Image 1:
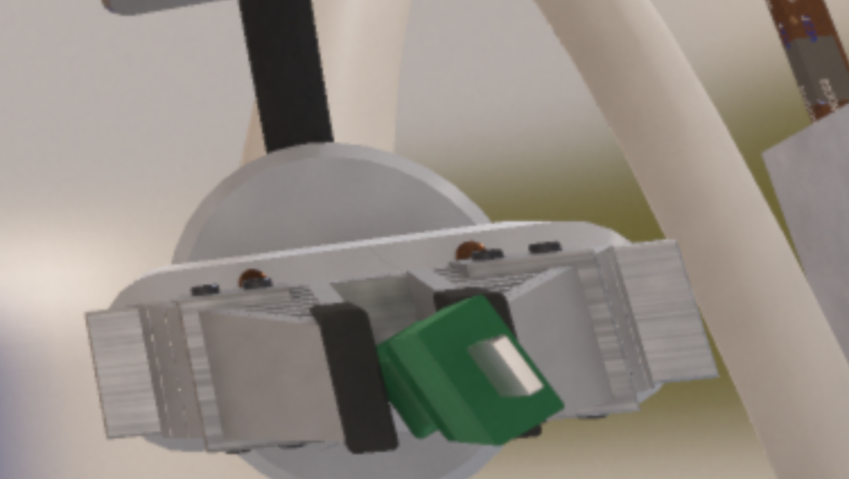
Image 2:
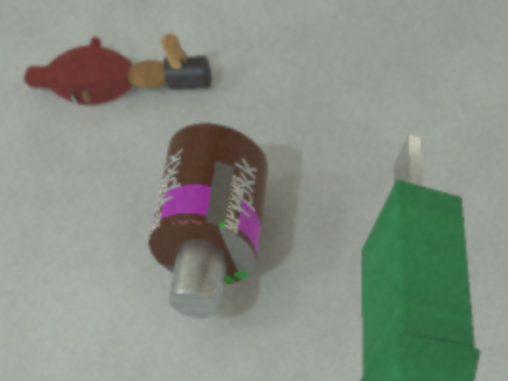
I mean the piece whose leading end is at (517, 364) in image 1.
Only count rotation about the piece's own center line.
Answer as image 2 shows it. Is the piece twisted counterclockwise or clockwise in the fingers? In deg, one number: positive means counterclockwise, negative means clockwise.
-23
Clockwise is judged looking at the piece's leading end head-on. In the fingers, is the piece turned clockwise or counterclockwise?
counterclockwise
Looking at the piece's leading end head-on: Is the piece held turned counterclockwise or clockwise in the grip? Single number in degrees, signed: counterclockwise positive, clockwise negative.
23
